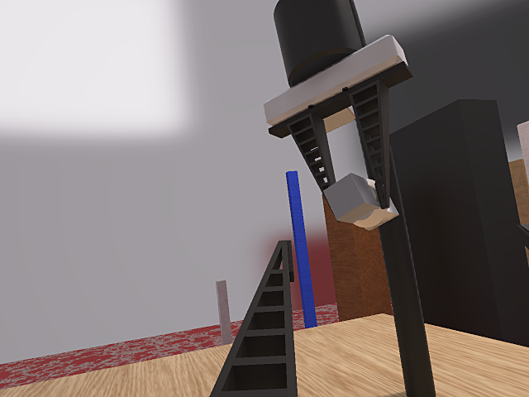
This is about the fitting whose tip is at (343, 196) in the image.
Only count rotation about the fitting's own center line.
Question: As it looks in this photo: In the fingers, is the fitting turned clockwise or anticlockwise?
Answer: anticlockwise
